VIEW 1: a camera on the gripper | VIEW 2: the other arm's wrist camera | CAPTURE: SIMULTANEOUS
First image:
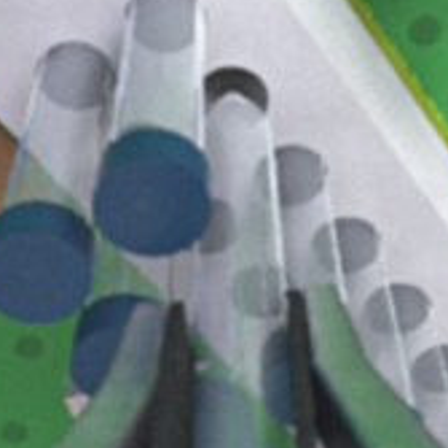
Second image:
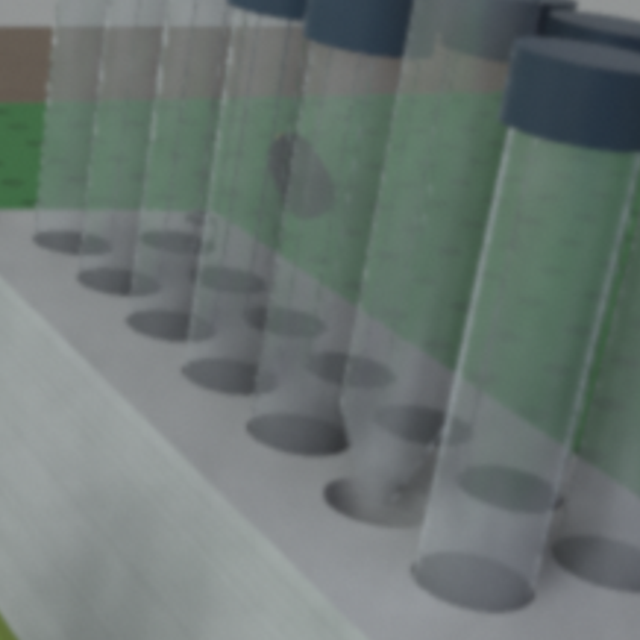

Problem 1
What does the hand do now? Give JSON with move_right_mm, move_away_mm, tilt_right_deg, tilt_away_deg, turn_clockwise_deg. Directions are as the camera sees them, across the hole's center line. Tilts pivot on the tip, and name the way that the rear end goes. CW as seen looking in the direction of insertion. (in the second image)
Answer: {"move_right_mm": 0.2, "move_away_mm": 0.0, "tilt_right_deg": 0, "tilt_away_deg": 0, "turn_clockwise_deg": 0}
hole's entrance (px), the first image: (231, 100)
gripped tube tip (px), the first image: (232, 100)
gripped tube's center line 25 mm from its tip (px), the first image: (235, 189)
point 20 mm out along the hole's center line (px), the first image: (233, 169)
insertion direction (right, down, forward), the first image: [-0.03, -0.56, 0.83]
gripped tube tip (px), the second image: (377, 500)
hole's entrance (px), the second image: (378, 501)
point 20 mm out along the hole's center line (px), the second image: (415, 321)
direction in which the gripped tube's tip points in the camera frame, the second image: [-0.14, 0.91, 0.40]
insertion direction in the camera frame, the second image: [-0.15, 0.91, 0.39]
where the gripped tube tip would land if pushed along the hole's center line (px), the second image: (377, 501)
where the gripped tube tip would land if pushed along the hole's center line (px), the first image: (232, 99)

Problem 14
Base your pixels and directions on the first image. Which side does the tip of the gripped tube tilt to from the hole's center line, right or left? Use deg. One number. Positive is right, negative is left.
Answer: 0
